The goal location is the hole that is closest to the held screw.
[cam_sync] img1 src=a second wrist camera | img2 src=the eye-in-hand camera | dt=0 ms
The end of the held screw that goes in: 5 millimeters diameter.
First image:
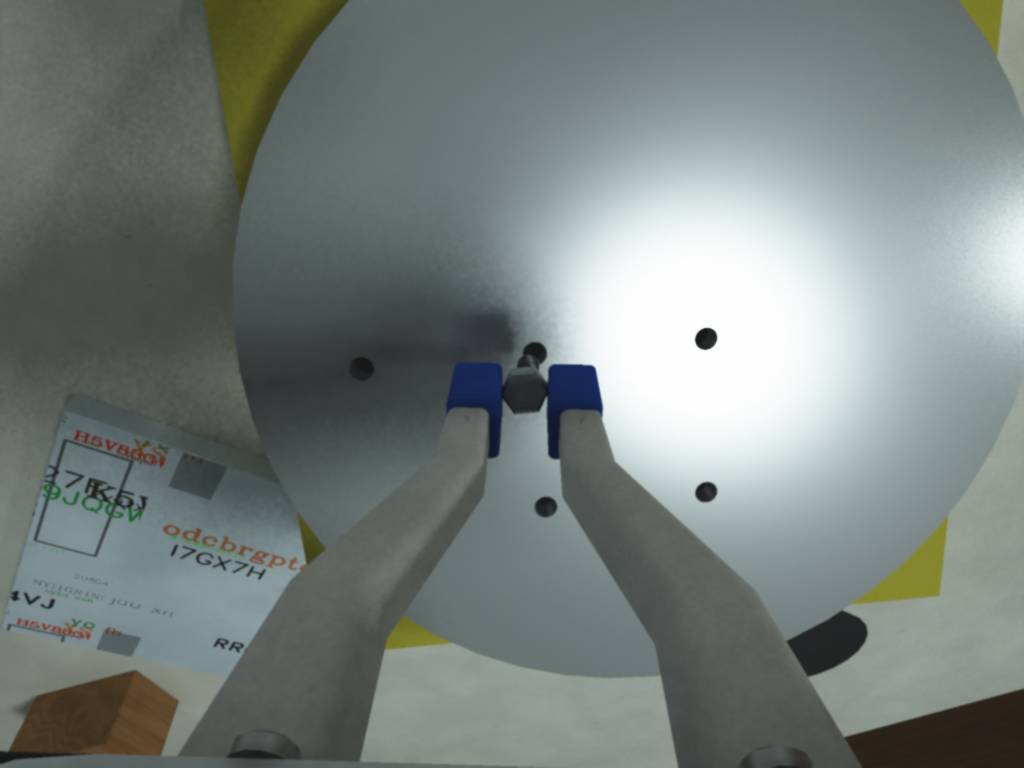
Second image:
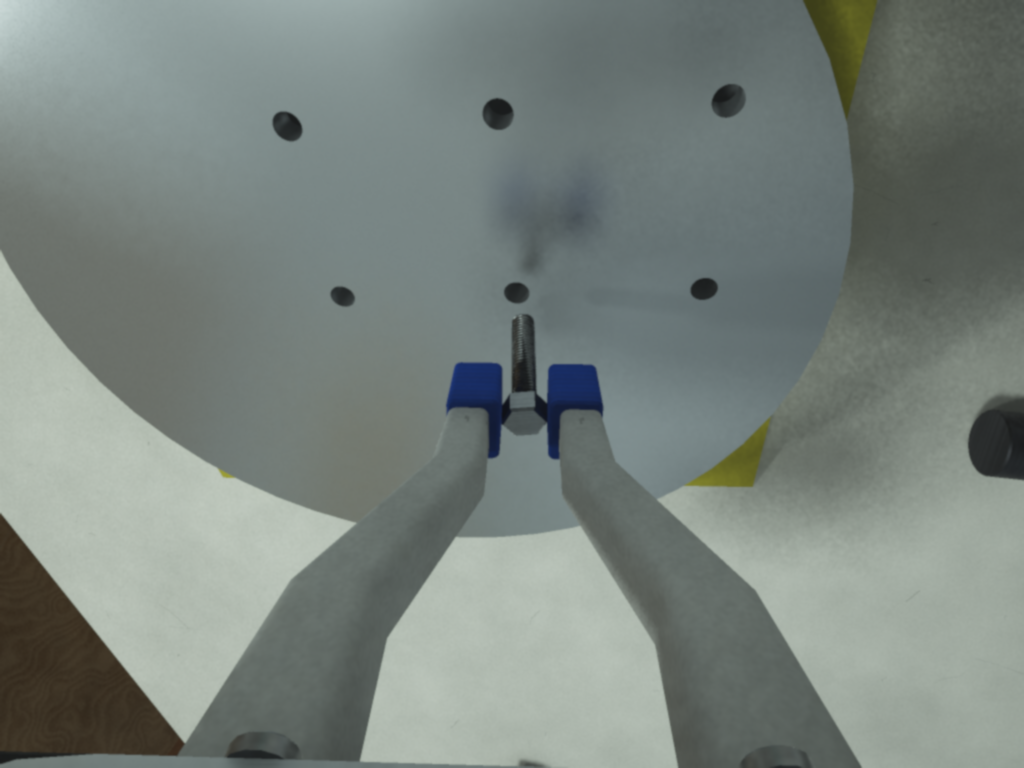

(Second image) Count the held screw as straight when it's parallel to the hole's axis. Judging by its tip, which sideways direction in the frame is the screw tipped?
Left
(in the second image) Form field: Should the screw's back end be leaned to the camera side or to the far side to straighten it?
The back end should be leaned 3° to the camera side.
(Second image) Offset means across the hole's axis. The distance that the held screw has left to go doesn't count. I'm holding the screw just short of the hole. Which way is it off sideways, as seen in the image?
Right.
